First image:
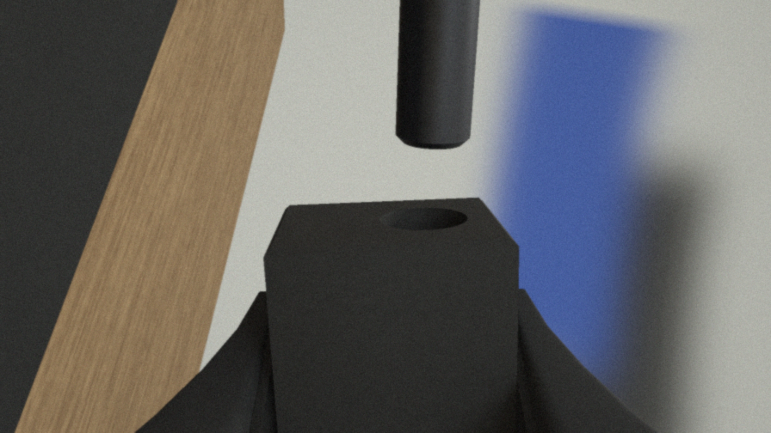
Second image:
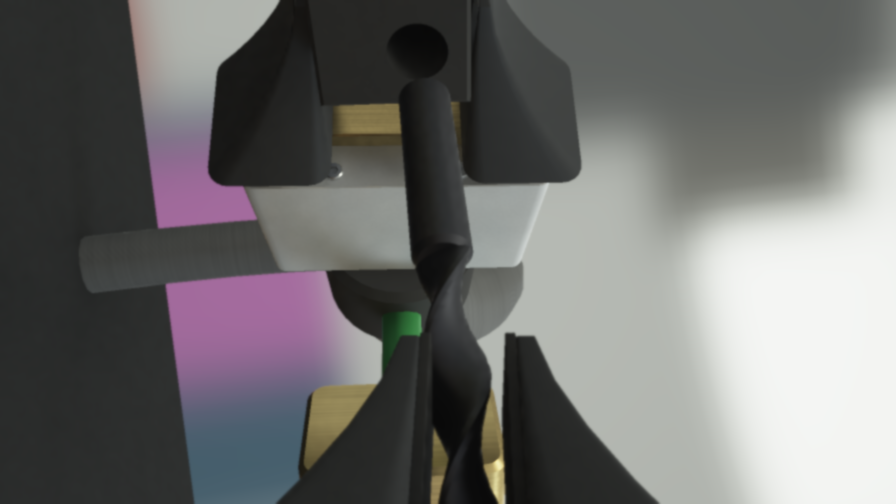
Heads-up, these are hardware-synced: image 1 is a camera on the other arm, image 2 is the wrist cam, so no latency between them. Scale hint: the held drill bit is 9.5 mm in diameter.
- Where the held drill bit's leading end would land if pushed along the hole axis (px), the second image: (423, 66)
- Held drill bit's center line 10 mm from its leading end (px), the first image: (436, 62)
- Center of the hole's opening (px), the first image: (423, 218)
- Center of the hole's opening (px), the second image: (417, 52)
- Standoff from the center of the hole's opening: 10.8 mm
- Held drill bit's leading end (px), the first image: (432, 142)
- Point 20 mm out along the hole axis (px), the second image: (418, 110)

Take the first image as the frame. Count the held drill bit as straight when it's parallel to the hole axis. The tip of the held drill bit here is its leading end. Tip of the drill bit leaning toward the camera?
No

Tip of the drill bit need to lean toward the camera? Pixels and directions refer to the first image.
Yes
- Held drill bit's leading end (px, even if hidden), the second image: (423, 96)
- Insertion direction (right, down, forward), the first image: [0.03, 0.97, 0.25]

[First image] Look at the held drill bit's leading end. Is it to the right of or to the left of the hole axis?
Right

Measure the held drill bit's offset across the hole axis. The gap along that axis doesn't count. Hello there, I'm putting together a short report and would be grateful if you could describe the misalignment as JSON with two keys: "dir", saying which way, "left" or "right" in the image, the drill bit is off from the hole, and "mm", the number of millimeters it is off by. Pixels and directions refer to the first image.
{"dir": "right", "mm": 1.3}
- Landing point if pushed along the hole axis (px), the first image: (433, 223)
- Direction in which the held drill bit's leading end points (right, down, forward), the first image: [-0.03, 0.94, 0.34]

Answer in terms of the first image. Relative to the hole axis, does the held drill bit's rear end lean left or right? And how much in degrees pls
Right, 4 degrees

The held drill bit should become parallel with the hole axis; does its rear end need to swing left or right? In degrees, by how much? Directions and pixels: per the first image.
Left, 4 degrees

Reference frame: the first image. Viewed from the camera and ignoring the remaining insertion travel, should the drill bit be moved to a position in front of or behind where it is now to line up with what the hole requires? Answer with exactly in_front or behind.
behind

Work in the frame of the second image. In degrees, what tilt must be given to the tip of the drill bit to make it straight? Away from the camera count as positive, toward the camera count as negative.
+5°

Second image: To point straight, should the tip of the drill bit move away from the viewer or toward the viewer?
away

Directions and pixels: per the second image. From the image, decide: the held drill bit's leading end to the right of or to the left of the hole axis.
Right

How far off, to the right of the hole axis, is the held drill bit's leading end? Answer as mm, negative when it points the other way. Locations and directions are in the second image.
+1.1
